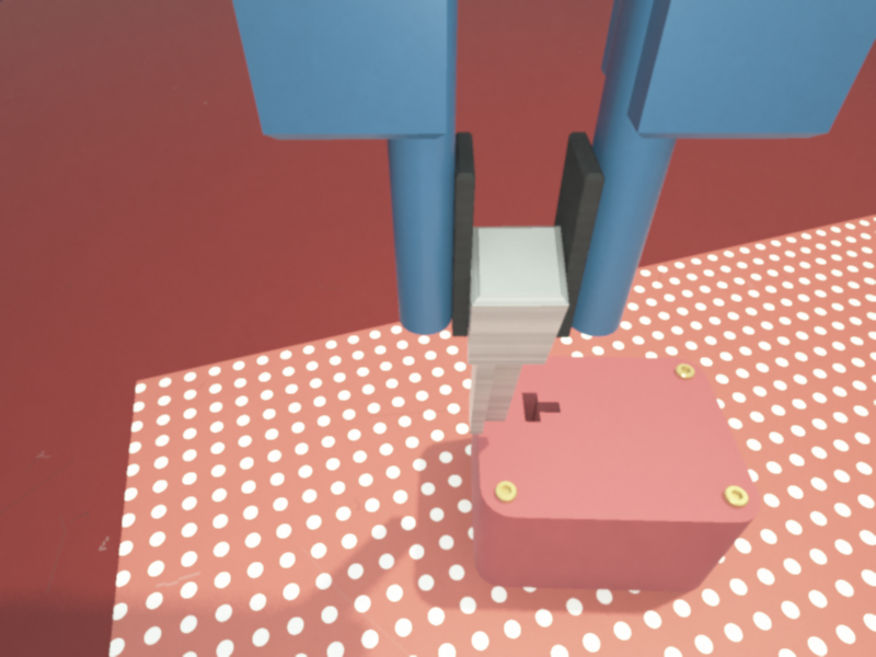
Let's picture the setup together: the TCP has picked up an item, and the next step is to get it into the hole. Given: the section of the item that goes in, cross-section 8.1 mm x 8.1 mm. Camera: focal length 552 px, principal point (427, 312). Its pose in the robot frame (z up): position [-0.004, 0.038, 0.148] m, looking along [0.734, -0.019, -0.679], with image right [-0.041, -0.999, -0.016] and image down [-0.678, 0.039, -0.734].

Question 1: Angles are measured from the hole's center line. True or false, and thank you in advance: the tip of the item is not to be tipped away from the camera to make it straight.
True
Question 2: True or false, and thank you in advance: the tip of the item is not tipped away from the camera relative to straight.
False
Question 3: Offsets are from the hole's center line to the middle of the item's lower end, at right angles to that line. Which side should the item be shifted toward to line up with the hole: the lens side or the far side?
the far side
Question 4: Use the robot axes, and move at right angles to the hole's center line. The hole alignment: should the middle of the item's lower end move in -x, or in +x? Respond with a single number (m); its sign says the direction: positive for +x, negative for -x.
+0.0079
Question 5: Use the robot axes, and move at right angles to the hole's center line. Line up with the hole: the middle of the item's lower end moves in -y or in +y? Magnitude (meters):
-y, 0.0150 m
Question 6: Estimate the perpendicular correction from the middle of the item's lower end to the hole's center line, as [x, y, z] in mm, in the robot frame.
[7.9, -15.0, 0.0]
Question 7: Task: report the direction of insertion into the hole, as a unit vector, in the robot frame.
[0.00, 0.00, -1.00]
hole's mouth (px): (541, 407)
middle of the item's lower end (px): (487, 416)
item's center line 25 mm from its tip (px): (494, 379)
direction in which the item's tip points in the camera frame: [0.04, 0.45, 0.89]
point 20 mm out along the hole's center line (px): (552, 352)
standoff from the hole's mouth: 0.0077 m
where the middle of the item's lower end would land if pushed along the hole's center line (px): (485, 436)
